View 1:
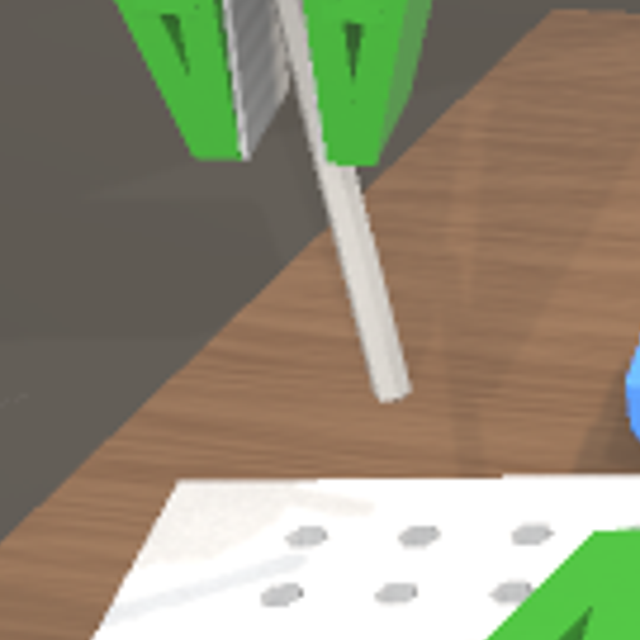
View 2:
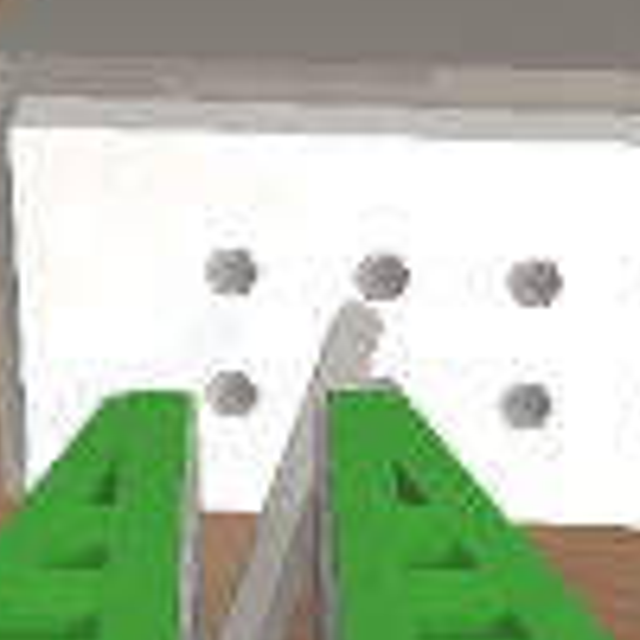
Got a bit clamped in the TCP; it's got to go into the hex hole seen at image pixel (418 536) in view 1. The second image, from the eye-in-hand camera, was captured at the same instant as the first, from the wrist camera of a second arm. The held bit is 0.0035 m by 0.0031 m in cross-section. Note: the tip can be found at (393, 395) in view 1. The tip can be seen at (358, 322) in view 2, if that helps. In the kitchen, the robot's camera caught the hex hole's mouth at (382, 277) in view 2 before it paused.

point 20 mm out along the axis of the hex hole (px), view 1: (388, 349)
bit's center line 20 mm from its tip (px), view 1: (342, 194)
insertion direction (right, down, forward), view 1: [0.03, 0.85, 0.53]
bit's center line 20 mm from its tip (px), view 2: (309, 461)
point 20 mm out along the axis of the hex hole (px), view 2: (373, 424)
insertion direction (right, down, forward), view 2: [0.07, -0.52, 0.85]
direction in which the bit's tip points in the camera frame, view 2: [0.18, -0.44, 0.88]
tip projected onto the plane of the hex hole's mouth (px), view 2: (365, 230)
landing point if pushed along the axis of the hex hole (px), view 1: (413, 516)
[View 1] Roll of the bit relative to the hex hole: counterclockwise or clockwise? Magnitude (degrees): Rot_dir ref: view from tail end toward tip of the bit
Hard to tell from this view: somewhere between 21 degrees clockwise and 13 degrees counterclockwise. I'd look again from closer, or from another side.
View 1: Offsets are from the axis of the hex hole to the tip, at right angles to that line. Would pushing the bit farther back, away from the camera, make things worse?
Yes
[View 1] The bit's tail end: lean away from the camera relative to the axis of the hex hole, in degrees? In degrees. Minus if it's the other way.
6
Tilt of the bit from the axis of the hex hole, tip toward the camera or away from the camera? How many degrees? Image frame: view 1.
6 degrees toward
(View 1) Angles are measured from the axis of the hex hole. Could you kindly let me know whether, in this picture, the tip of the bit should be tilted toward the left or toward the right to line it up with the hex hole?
The tip should be tilted toward the left.
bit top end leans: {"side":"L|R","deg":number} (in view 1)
{"side":"L","deg":5}
